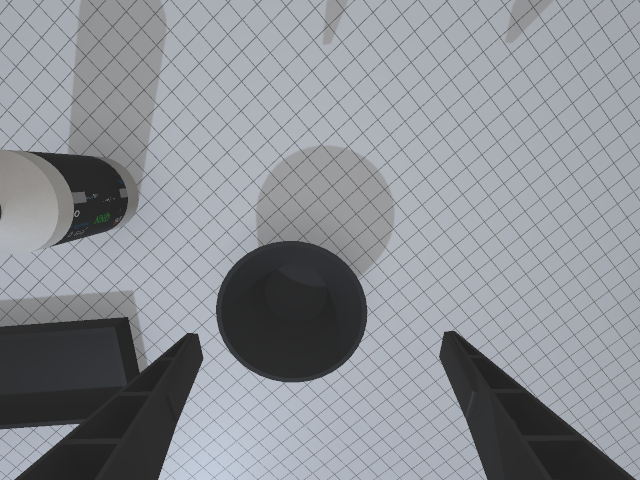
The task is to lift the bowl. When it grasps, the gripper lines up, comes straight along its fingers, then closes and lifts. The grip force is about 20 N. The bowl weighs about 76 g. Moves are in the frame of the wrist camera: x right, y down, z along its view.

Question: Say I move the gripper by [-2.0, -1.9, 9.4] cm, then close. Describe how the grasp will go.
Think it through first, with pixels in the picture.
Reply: Open fingertips: [219, 279] and [366, 278]
Their height above the table: 2.4 cm
Way in: clear.
The fingers overlap it by 2.5 cm from their tips.
Width at the pads: 10.0 cm
Once gripped, the pads press on it about 10° from head-on.
Weight: about 76 g
Center of mass: [294, 301]
The pads can hold that.
Answer: It's held firmly, and lifts cleanly.

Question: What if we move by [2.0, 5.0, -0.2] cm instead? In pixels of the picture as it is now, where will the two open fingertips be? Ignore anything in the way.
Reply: [244, 461] and [488, 459]

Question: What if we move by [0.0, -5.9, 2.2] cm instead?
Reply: [216, 217] and [425, 215]

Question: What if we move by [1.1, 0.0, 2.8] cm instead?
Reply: [240, 329] and [442, 327]

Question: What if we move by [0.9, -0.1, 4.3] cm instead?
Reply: [243, 319] and [429, 318]
